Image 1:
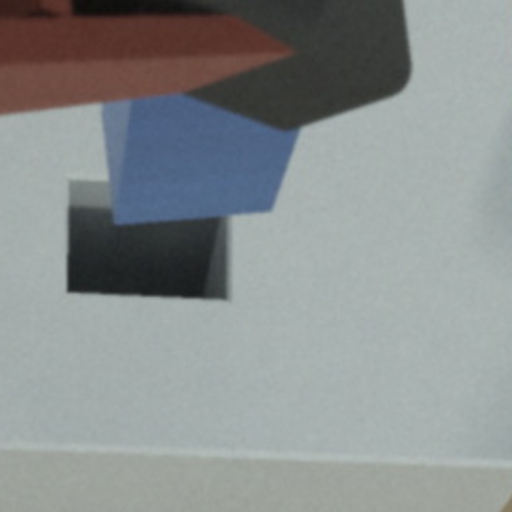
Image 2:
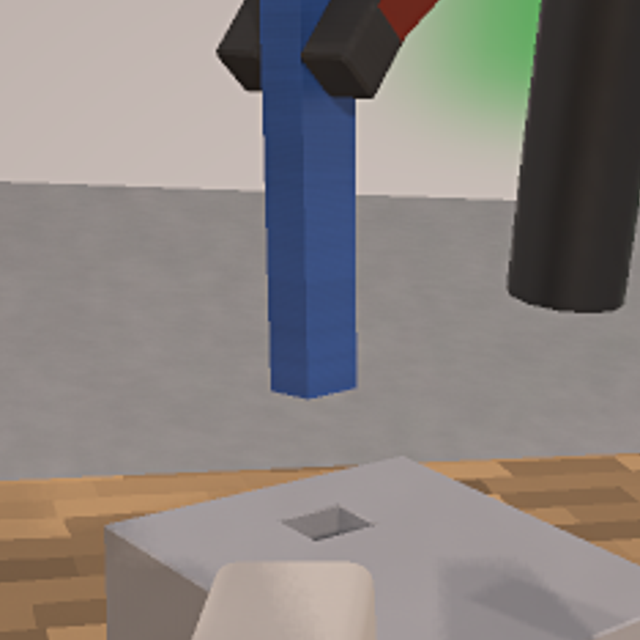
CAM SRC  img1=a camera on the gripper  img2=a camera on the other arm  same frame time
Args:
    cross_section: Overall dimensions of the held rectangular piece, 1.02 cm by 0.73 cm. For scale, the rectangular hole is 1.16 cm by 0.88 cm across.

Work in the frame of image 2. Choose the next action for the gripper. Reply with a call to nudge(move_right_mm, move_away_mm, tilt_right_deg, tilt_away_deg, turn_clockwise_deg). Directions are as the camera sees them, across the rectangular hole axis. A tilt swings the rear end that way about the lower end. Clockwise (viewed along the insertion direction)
nudge(2.9, -1.5, 4, -5, 8)
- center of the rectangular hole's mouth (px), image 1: [148, 238]
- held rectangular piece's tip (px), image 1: [186, 162]
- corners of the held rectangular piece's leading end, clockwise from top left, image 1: [101, 113], [258, 102], [271, 212], [114, 224]
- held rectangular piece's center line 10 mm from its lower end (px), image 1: [198, 109]
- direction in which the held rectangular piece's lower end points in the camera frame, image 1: [-0.14, 0.11, 0.98]
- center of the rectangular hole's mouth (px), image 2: [327, 521]
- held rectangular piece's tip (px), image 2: [314, 389]
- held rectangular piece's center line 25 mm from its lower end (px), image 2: [310, 209]
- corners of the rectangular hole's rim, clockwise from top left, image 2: [278, 519], [338, 504], [375, 523], [315, 540]
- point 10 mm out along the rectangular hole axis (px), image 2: [331, 459]
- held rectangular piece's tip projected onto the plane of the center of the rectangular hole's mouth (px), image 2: [308, 516]
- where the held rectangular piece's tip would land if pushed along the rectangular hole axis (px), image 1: [165, 278]
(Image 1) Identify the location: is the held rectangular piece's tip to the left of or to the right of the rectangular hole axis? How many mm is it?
1.7 mm right
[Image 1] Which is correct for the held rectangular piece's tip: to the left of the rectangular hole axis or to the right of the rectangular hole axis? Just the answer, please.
right
